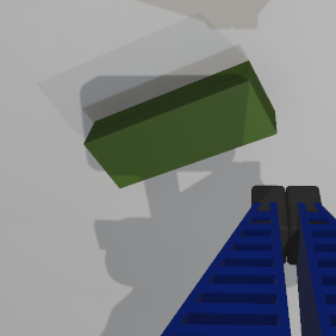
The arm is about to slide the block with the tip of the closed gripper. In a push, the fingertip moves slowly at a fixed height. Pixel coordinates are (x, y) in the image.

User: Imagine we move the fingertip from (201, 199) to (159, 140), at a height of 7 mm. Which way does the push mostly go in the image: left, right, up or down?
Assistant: up

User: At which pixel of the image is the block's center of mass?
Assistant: (181, 127)

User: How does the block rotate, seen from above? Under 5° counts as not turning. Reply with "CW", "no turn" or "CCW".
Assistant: CW
